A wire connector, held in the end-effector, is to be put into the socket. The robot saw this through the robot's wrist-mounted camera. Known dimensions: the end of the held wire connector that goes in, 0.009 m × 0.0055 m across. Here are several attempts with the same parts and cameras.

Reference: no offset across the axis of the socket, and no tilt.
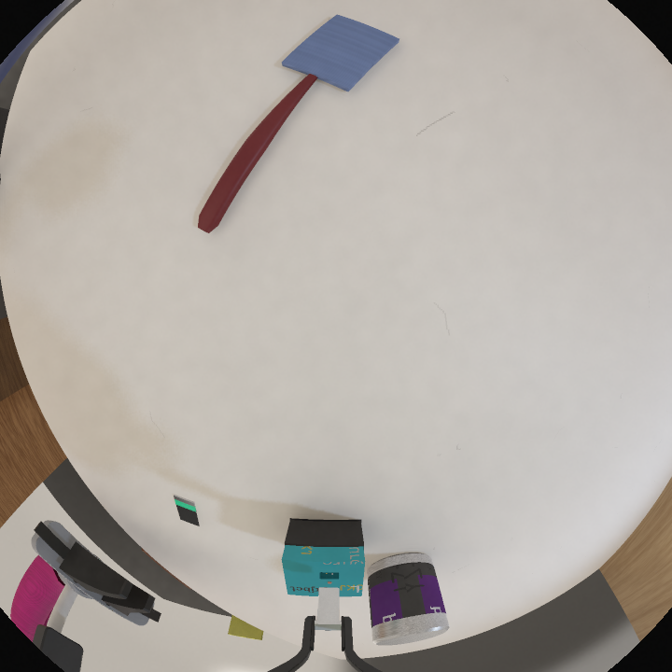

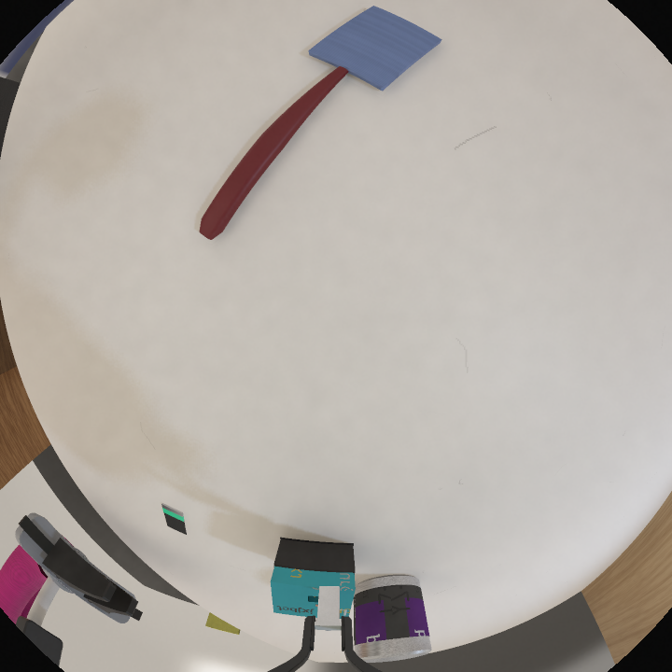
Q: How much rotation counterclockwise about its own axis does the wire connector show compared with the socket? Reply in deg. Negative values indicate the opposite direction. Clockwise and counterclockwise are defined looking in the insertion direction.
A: 4
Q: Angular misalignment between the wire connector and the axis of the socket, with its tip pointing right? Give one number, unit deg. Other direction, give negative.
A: 0
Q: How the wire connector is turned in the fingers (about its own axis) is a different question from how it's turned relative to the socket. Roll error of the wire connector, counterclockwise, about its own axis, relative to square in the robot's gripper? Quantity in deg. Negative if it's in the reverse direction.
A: 0
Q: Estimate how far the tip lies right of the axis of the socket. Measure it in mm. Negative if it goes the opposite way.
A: 5.2
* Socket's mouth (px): [317, 599]

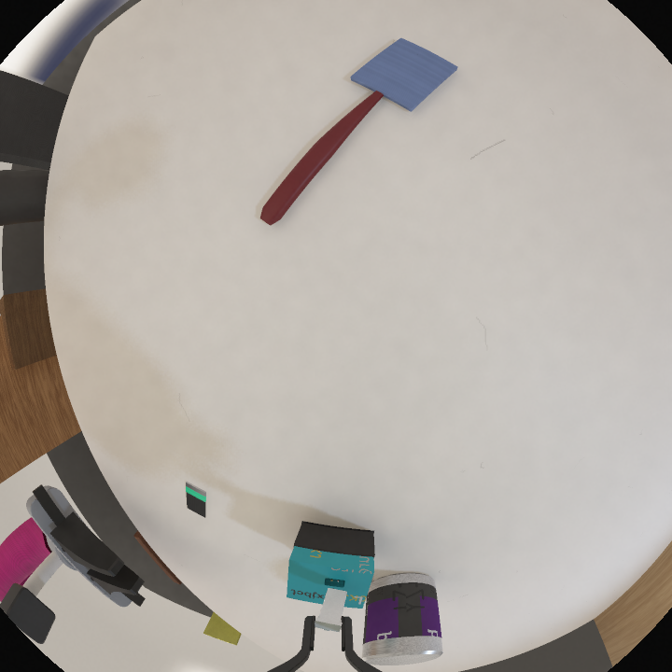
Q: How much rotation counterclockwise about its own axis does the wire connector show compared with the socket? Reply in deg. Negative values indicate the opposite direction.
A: -1
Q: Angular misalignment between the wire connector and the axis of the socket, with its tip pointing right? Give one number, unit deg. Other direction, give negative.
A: 5
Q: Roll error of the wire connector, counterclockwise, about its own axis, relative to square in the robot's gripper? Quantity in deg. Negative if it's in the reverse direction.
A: -8
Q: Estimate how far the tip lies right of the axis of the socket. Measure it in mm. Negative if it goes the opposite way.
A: 1.6
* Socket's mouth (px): [334, 582]
